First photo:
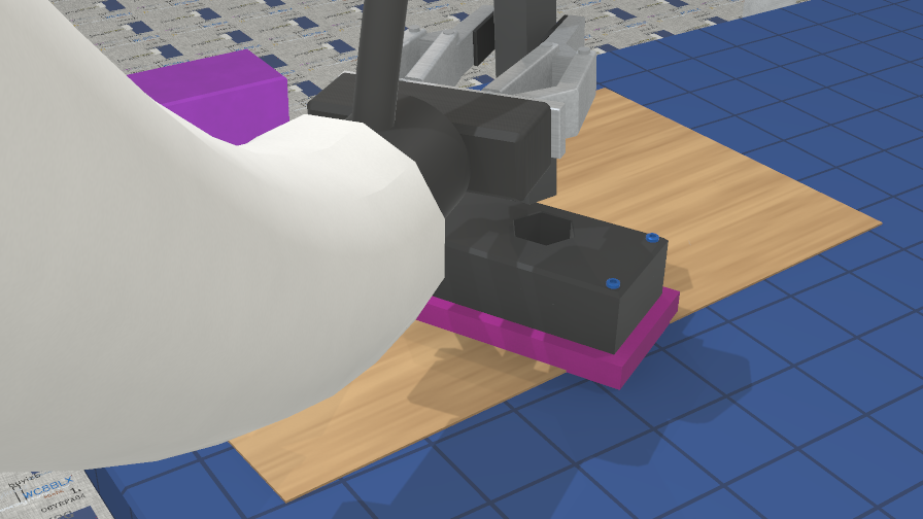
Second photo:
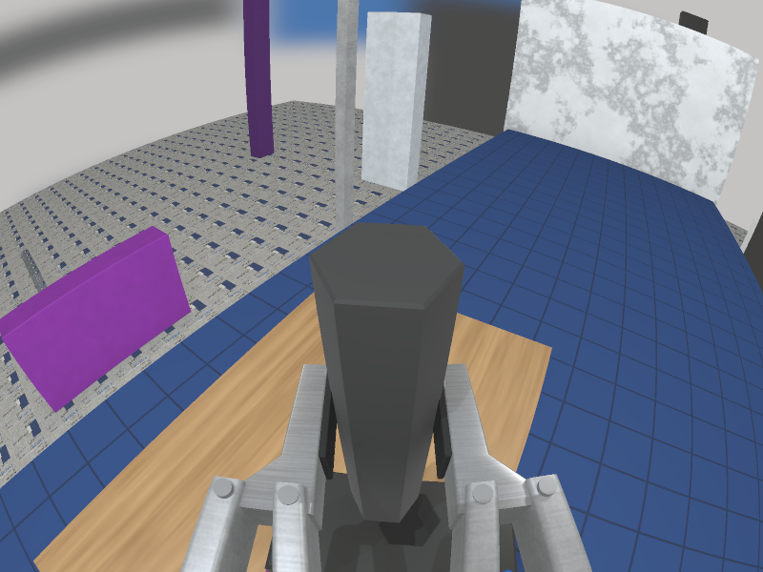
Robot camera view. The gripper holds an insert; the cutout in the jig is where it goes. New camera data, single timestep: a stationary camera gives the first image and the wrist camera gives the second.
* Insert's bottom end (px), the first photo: [527, 189]
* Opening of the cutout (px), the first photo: [543, 227]
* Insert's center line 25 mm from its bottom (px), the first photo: [526, 138]
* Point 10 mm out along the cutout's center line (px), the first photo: [544, 207]
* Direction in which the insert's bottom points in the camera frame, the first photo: [0.04, 0.84, 0.54]
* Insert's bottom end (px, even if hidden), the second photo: [384, 495]
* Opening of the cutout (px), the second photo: [407, 518]
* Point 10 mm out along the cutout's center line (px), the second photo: [409, 511]
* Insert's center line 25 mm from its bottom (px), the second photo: [384, 473]
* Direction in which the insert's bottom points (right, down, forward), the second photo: [0.00, 0.77, 0.63]
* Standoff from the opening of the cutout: 13.4 mm
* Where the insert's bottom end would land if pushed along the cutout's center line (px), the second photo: [382, 505]
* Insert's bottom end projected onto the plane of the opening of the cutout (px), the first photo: [526, 215]
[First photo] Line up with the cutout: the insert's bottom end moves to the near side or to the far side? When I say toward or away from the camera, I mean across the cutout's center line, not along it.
Near side
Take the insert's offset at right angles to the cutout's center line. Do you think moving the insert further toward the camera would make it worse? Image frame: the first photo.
No
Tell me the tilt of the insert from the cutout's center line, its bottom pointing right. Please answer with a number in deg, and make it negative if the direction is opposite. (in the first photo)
+3
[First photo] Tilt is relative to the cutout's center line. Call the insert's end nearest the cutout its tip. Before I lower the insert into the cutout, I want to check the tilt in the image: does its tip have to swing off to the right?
No
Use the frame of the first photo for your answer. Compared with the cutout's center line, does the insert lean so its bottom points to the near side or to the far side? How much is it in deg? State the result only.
1° to the far side
